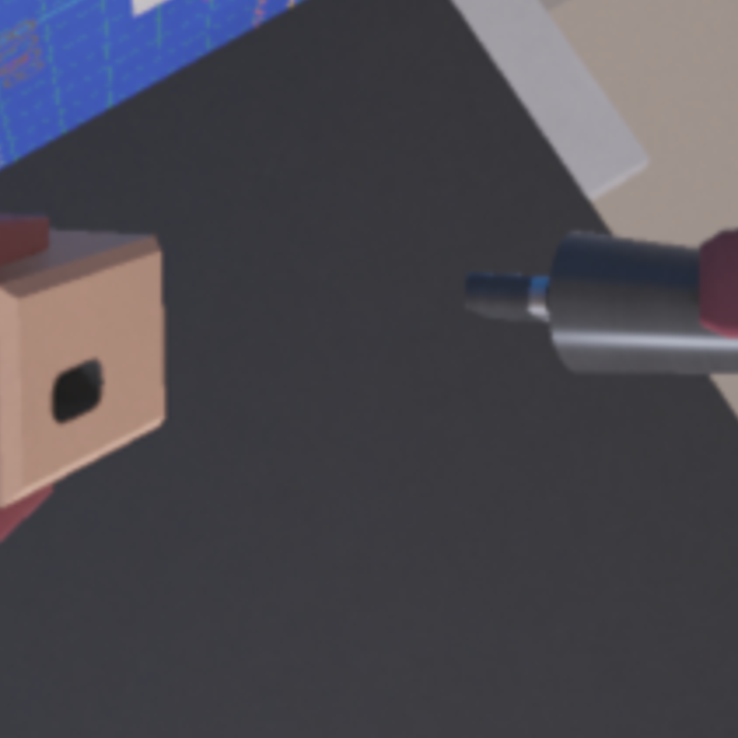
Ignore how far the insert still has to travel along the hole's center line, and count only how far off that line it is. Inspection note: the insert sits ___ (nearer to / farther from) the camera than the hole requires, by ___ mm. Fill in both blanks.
Farther from, 8.0 mm
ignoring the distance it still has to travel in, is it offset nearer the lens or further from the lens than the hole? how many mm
further from the lens, 8.0 mm
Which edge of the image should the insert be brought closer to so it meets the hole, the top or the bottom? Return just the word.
bottom
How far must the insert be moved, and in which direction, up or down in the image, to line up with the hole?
10.4 mm down
